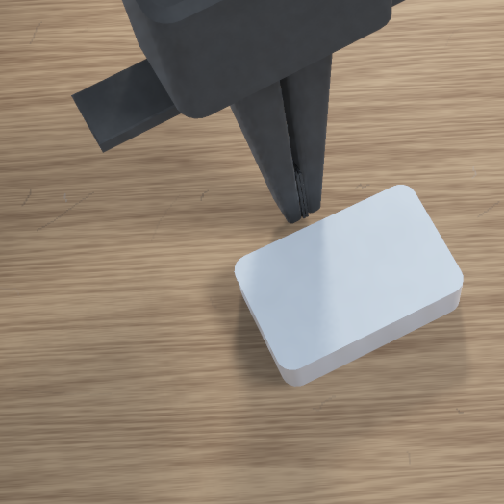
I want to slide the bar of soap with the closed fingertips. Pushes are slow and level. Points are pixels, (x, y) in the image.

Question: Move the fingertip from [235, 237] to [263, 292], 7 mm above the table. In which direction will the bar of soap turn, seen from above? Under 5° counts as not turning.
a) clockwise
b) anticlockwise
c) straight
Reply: b
